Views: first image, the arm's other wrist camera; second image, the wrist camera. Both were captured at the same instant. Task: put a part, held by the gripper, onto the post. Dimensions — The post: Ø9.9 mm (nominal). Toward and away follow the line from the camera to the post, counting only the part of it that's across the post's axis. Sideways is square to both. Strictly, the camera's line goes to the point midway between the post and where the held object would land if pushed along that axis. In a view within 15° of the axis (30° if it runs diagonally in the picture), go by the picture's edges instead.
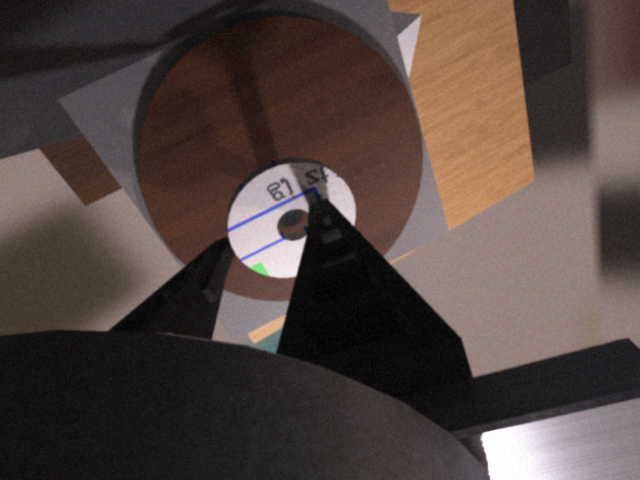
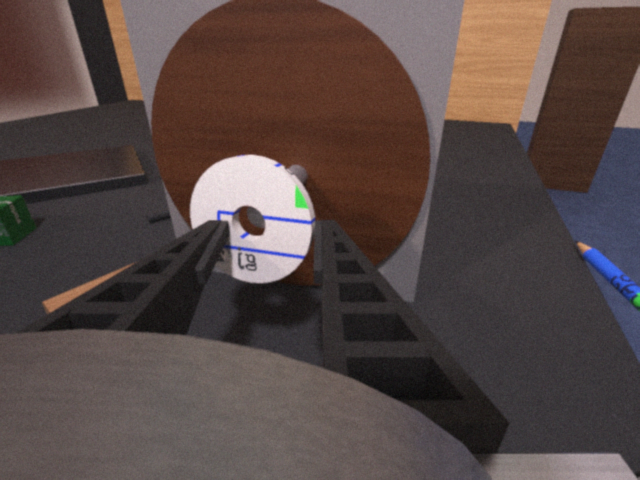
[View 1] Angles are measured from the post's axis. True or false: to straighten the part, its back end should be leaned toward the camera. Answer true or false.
true

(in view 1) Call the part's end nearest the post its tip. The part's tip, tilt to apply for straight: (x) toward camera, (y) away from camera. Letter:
y

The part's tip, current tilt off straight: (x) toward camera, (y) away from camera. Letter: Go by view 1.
x
